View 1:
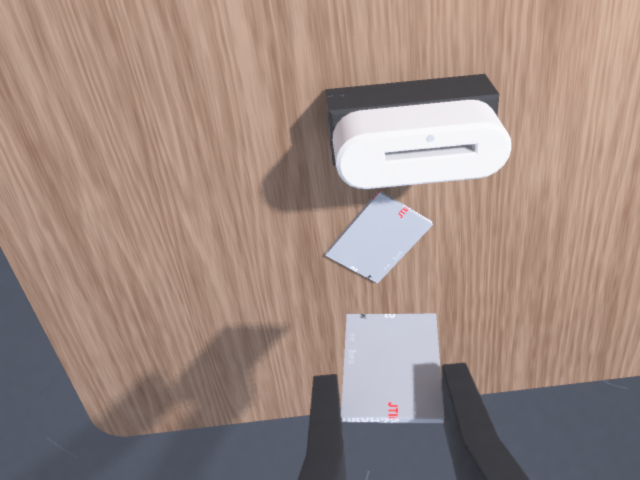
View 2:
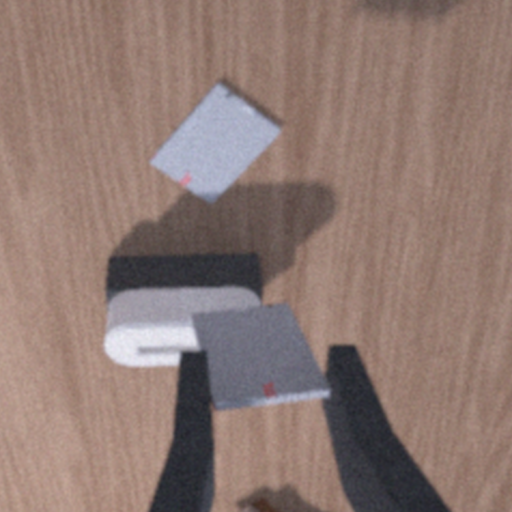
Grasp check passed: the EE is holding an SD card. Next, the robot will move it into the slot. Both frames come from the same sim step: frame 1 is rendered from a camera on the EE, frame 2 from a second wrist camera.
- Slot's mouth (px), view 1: (430, 153)
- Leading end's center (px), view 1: (391, 315)
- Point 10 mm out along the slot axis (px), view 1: (437, 171)
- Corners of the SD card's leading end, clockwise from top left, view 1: (346, 313), (436, 313), (435, 318), (347, 318)
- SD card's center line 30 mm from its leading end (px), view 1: (392, 413)
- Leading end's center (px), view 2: (239, 311)
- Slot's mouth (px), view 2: (180, 349)
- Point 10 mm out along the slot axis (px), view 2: (180, 375)
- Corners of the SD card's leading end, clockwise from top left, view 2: (189, 313), (287, 301), (287, 309), (190, 320)
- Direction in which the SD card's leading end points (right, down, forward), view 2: [-0.15, -0.43, 0.89]
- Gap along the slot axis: 24 mm
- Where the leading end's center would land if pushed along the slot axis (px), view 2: (231, 251)
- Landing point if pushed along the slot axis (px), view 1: (380, 262)

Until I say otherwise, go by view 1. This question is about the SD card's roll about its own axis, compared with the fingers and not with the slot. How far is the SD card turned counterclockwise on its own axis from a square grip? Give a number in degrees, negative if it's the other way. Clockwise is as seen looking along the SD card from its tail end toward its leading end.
0.5

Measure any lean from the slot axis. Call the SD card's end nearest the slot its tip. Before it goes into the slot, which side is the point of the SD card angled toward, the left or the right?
It's angled toward the right.

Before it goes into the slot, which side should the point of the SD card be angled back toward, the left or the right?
It should be angled back toward the left.

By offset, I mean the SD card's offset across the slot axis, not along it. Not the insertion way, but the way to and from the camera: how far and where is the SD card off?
31 mm too far from the camera

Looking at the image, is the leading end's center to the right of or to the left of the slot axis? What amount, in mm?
Left, 22 mm

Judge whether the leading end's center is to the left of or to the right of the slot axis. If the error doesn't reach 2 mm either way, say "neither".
Left

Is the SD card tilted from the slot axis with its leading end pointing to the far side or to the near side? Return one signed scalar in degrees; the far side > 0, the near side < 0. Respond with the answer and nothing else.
-4.9

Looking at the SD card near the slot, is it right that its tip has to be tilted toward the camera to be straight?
No
